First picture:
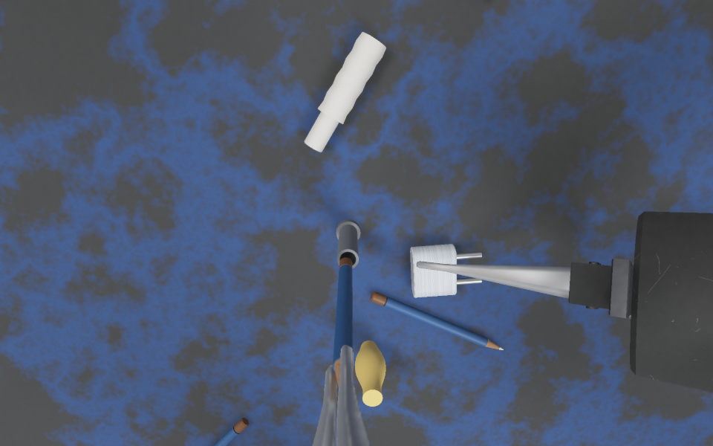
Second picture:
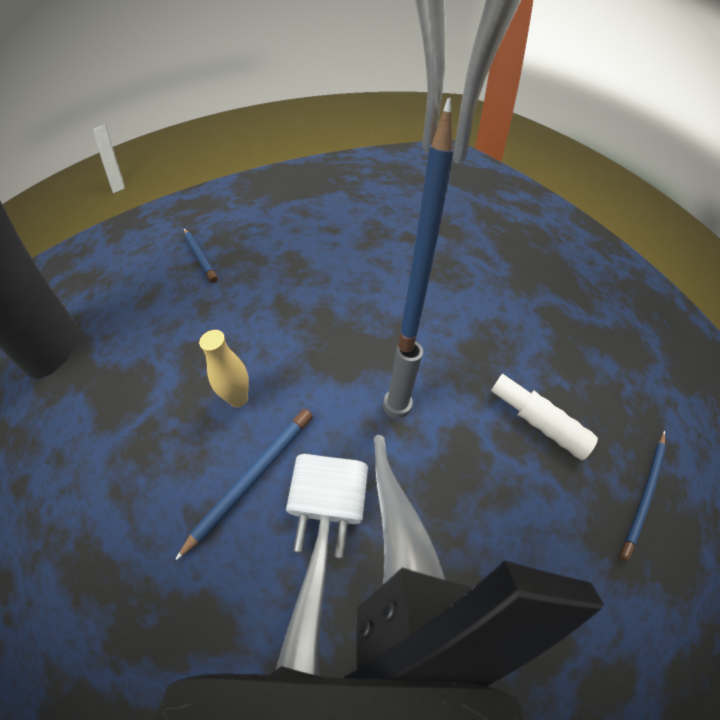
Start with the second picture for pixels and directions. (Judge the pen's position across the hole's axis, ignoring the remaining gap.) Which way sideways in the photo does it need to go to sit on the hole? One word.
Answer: right
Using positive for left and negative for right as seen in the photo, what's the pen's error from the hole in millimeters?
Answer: +2.1 mm
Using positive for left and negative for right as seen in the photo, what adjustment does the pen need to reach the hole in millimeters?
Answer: -2.1 mm
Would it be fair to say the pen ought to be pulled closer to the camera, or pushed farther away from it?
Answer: pulled
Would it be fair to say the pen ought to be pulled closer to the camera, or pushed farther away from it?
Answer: pulled
